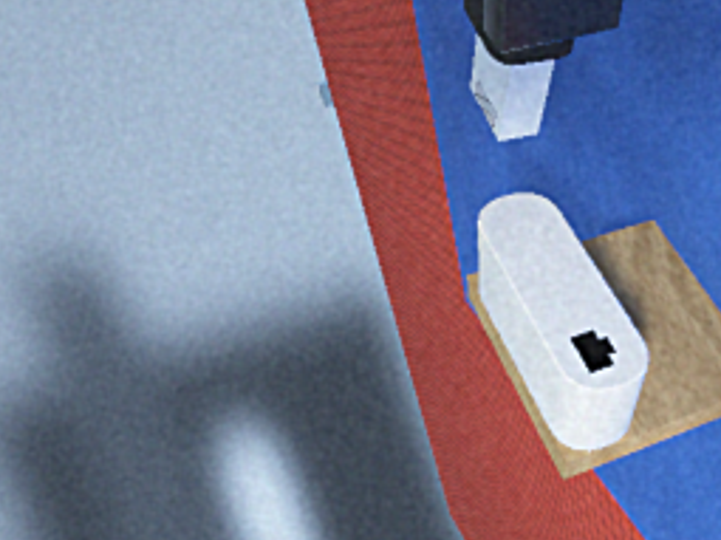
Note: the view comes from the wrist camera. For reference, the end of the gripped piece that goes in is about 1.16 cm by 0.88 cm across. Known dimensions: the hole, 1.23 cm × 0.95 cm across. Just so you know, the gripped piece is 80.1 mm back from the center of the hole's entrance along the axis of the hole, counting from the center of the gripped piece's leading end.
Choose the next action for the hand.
Tilt the gripped piece's tail end 7 degrees left and 5 degrees away from the camera, pivoting on its tip. Move the gripped piece 22.3 mm right and 14.6 mm away from the camera. Then push it straight in.
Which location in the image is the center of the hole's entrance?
[592, 351]
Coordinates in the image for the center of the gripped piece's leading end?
[503, 111]
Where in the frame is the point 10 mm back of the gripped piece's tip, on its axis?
[512, 58]
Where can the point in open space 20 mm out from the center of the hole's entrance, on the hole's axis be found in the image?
[601, 301]
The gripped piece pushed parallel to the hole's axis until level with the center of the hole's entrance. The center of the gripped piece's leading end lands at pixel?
[498, 388]
